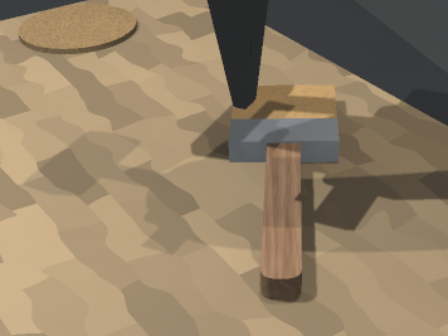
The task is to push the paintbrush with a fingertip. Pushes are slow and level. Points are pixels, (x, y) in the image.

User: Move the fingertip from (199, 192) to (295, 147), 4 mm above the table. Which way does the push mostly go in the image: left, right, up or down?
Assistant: right

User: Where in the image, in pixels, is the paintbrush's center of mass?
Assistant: (283, 151)

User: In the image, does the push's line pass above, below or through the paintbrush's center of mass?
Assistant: Through it

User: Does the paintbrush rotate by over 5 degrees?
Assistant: No.
